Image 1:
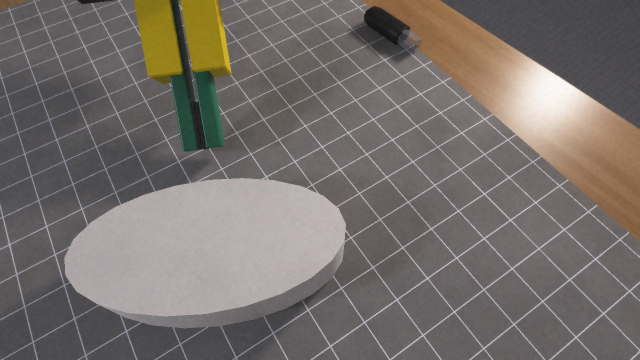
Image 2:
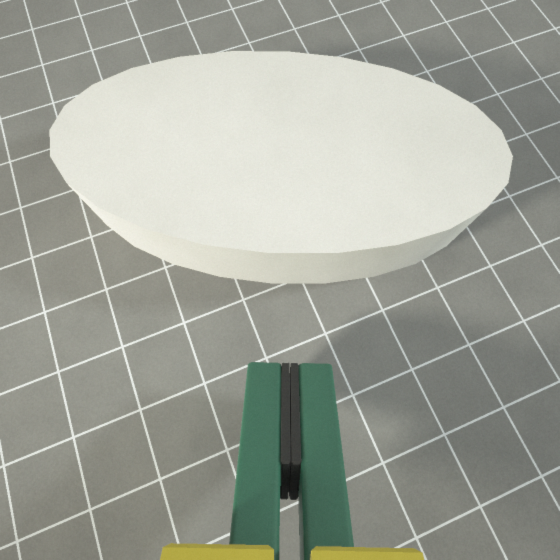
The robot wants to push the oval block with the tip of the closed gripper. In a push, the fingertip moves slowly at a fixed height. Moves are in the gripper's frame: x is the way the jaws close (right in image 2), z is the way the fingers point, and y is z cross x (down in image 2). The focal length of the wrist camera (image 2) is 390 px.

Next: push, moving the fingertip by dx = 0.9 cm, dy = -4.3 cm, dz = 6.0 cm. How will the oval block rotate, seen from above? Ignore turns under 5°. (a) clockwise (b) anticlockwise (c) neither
b

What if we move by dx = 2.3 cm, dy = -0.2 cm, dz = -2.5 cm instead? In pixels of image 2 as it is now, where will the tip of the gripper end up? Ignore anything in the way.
(386, 463)

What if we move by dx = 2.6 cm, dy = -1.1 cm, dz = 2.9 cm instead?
(368, 293)

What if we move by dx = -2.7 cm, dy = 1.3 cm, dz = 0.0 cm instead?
(202, 407)

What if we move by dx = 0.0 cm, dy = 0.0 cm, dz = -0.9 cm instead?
(289, 408)
